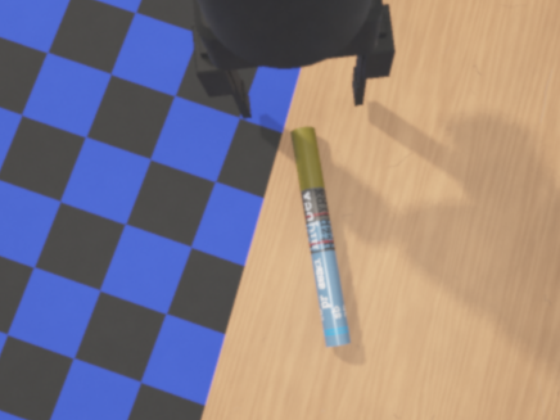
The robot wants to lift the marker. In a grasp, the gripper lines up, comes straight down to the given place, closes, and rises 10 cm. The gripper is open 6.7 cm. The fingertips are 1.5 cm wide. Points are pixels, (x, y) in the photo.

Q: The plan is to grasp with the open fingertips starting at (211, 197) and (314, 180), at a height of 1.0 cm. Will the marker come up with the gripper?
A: No.
